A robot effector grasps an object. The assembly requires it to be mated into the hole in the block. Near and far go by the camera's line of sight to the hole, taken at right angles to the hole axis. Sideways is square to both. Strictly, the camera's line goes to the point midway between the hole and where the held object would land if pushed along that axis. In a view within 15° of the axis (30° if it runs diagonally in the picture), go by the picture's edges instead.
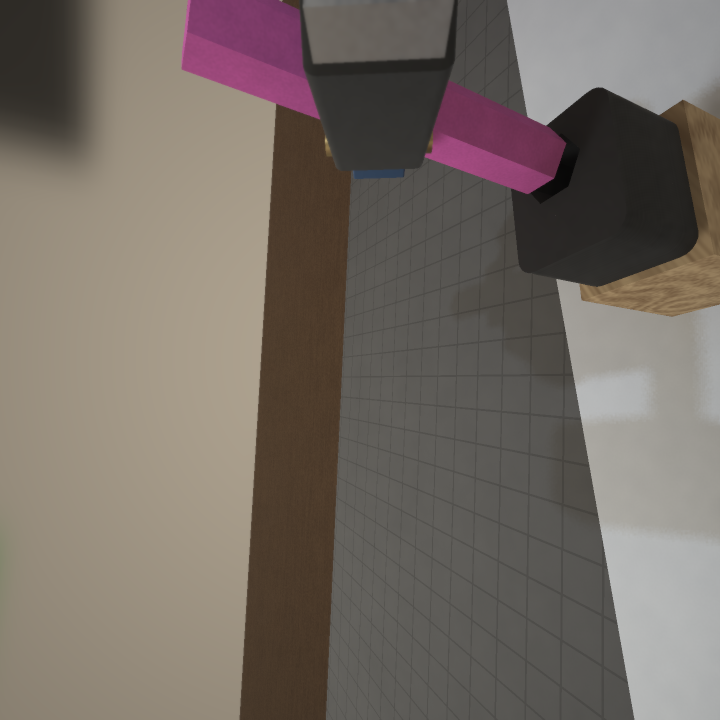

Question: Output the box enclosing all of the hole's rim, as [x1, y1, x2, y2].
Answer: [526, 135, 578, 201]
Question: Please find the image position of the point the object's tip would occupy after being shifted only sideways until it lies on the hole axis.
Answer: (536, 164)
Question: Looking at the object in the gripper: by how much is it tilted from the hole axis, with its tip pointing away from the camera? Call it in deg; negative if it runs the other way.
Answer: 1
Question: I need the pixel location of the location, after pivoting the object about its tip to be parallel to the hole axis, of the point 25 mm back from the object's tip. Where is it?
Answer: (477, 140)
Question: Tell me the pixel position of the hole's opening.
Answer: (550, 169)
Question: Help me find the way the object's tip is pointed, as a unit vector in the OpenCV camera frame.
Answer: [0.89, 0.09, 0.45]
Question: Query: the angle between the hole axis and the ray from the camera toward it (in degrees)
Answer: 47
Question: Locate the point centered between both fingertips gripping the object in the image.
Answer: (378, 121)
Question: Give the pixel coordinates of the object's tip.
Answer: (538, 161)
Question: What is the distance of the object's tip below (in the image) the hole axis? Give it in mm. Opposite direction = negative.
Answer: -0.9
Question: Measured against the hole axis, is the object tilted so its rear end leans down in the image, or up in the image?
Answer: Up
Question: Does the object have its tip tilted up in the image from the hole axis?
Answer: No
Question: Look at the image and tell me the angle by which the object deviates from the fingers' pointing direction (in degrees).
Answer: 59
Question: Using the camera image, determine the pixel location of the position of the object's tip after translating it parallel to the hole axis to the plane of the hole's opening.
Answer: (553, 166)
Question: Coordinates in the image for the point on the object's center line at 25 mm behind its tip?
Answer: (479, 137)
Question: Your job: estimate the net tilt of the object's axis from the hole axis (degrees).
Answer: 2
